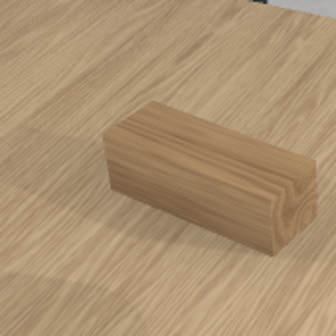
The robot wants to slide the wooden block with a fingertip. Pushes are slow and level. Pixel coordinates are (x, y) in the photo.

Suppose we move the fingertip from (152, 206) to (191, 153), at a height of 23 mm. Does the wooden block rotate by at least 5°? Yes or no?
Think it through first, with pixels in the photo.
In the photo, it goes mostly up.
The center of mass is at (210, 175). Projected to the push's height, it's at (209, 168).
The push's line passes left of the center of mass.
Pushing up, left of the center of mass, turns it clockwise.
Answer: Yes
